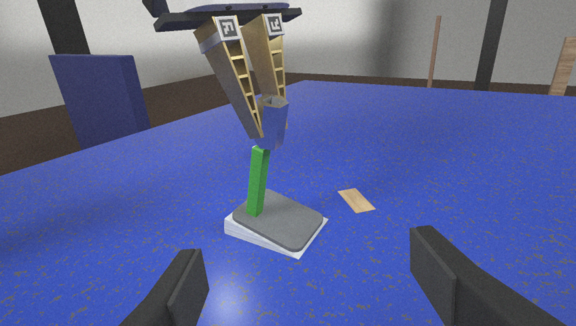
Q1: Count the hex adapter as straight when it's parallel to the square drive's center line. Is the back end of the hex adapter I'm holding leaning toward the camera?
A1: Yes.
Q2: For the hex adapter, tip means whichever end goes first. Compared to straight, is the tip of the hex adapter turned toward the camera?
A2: No
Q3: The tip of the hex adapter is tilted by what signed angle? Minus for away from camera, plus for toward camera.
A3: -6°
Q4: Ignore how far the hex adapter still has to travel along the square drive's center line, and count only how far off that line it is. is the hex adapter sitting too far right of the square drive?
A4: yes
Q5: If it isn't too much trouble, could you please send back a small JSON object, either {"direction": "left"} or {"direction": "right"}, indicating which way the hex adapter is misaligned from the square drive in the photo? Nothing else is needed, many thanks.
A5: {"direction": "right"}
